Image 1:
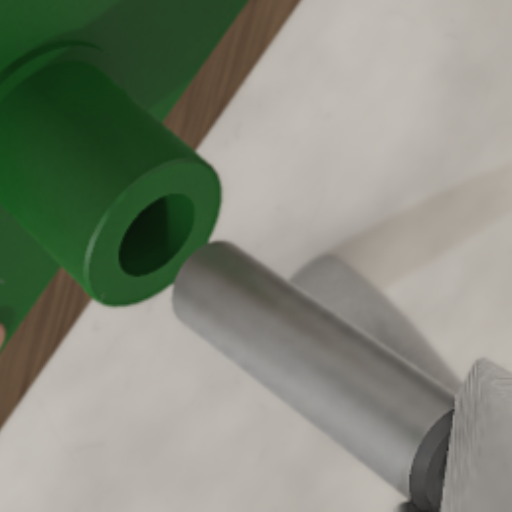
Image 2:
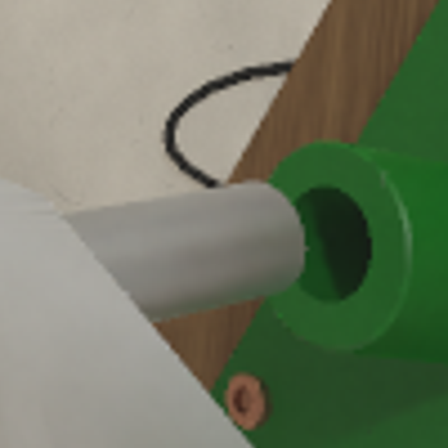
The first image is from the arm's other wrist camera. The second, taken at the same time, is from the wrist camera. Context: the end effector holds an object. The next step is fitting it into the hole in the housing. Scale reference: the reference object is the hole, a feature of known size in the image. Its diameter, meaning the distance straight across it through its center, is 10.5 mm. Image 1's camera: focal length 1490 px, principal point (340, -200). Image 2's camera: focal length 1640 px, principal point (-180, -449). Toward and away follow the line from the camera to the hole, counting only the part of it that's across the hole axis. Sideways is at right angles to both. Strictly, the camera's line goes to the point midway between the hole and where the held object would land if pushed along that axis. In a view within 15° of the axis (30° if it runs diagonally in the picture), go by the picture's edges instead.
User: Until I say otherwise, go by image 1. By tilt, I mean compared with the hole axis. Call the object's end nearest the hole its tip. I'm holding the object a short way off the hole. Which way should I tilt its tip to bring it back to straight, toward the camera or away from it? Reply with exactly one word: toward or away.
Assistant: toward
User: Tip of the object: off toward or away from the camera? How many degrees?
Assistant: Away, 12°
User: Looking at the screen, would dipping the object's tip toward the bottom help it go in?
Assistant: No
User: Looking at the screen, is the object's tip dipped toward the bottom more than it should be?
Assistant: Yes
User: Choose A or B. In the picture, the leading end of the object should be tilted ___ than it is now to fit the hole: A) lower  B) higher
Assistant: B
